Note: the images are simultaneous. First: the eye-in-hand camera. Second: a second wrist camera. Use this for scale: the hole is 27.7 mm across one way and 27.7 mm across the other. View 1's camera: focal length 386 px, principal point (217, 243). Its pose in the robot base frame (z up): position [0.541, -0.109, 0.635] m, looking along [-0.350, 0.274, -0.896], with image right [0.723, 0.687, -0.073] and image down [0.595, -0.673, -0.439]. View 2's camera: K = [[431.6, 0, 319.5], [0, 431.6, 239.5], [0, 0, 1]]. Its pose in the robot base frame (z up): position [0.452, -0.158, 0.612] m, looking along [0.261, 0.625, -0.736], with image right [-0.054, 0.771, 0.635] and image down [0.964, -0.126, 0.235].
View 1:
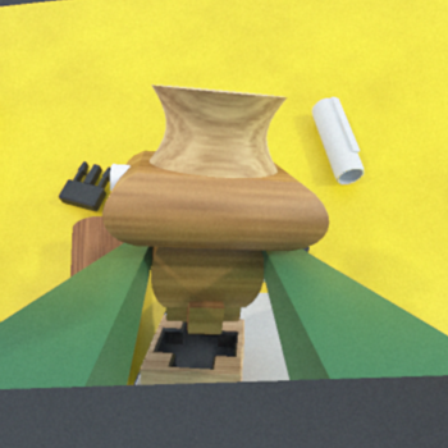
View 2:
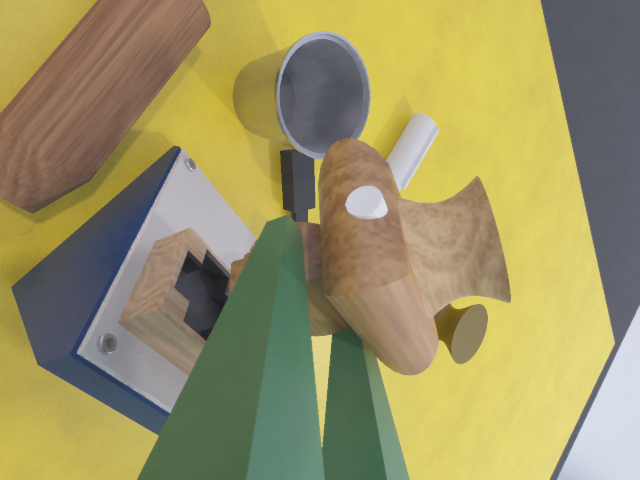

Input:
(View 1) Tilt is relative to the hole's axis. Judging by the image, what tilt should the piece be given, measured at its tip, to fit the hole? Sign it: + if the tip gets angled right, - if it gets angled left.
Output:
5°
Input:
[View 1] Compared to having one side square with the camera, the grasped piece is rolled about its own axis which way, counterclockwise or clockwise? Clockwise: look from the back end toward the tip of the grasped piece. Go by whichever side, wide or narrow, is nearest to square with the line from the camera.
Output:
counterclockwise
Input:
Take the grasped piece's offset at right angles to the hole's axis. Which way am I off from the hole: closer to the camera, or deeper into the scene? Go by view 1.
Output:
Closer to the camera.
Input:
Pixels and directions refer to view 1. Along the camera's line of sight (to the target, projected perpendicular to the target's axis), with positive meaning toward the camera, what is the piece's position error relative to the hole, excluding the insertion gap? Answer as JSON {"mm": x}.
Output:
{"mm": 3.1}
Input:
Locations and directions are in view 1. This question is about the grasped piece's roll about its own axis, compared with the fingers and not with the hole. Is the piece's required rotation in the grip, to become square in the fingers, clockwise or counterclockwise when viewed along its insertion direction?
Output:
Clockwise
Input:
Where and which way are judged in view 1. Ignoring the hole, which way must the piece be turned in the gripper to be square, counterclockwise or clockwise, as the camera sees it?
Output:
It must be turned clockwise in the gripper.
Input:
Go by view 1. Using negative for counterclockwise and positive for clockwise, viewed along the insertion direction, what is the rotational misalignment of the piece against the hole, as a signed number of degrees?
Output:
-12°
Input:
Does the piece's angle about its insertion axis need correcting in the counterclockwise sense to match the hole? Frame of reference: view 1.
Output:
No.
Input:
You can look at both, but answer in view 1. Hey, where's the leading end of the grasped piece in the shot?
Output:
(201, 313)
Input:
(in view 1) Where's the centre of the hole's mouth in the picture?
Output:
(197, 341)
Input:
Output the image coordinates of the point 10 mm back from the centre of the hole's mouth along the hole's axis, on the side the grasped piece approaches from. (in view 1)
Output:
(196, 318)
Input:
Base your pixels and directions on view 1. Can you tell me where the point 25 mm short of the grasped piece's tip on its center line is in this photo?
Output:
(207, 247)
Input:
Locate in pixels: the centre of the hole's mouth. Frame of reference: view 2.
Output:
(211, 296)
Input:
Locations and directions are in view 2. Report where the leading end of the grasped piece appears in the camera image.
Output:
(249, 296)
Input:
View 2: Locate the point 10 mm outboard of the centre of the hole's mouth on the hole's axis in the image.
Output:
(236, 288)
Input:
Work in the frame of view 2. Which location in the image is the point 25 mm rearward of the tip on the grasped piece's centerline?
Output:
(325, 278)
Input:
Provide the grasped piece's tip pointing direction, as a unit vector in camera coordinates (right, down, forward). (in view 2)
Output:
[-0.93, 0.24, 0.27]
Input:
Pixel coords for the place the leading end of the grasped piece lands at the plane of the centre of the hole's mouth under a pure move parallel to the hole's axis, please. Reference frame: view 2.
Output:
(213, 307)
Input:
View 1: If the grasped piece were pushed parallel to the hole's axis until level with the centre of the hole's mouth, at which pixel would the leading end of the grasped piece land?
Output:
(202, 346)
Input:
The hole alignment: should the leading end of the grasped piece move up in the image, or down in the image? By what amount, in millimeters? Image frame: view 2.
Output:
3.6 mm up
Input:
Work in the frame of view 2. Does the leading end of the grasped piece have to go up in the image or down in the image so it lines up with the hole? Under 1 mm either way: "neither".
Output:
up
